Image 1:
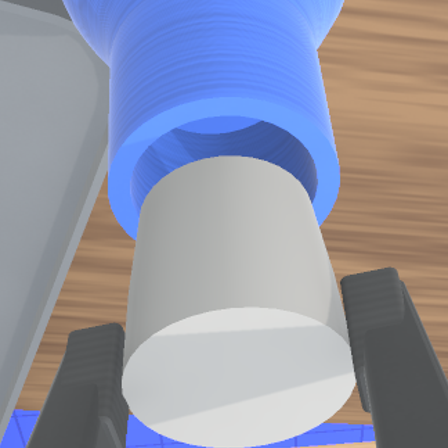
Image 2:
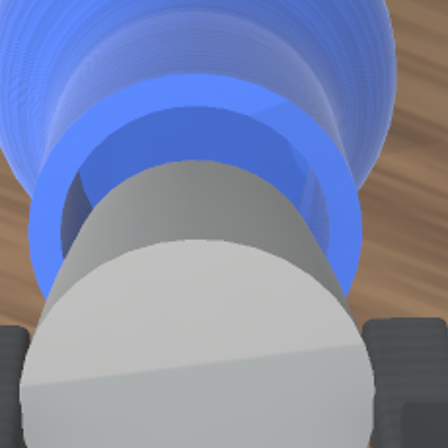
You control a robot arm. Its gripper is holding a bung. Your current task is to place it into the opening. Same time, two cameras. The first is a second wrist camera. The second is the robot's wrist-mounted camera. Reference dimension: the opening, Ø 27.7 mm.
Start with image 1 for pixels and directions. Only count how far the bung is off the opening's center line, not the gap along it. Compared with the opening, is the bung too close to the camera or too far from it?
Too close

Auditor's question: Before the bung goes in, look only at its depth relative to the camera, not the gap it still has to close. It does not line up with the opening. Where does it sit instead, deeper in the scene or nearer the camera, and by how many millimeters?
Nearer the camera, 1.5 mm

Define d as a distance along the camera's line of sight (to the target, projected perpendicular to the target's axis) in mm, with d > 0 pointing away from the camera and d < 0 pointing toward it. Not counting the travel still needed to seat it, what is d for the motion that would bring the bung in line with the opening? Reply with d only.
1.5
